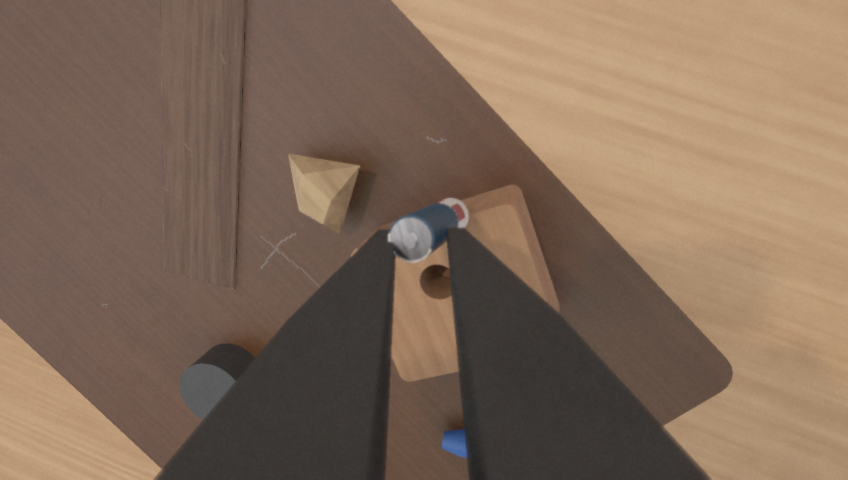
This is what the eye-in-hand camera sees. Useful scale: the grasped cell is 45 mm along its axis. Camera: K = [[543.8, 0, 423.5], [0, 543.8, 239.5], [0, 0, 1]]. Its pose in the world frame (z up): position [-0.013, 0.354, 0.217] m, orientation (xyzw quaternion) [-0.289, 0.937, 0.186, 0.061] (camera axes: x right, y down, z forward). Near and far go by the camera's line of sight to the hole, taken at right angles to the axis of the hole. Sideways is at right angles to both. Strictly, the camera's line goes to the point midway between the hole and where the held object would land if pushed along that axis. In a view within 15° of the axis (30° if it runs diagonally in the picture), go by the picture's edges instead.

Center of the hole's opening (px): (438, 282)
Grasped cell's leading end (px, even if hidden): (451, 215)
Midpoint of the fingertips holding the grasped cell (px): (421, 236)
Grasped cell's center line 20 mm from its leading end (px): (435, 224)
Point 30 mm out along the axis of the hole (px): (415, 325)
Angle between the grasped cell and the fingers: 23°
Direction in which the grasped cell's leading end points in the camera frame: [0.25, -0.16, 0.96]
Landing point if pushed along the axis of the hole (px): (454, 211)
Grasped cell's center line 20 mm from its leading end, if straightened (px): (437, 236)
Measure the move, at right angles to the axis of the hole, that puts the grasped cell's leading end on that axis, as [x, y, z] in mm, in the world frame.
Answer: [-8.6, 22.6, 0.0]
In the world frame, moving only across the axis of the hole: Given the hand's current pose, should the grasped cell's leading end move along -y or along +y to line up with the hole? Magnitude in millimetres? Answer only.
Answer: 22.6 mm +y
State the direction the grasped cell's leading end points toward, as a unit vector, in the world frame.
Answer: [-0.11, 0.12, -0.99]
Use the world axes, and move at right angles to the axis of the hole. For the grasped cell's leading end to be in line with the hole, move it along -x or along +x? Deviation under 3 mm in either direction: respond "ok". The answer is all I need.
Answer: -x
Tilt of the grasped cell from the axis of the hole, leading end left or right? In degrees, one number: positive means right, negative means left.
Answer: 6
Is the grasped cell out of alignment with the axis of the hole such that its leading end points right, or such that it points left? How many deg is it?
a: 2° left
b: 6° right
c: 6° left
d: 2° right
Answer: b
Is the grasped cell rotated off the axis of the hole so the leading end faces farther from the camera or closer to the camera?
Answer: Farther
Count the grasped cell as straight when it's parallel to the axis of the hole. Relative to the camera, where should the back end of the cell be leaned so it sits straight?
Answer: Away from the camera
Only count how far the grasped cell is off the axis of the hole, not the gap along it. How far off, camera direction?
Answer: 23.3 mm too close to the camera.
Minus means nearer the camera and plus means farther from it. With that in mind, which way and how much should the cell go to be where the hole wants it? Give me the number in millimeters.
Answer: +23.3 mm
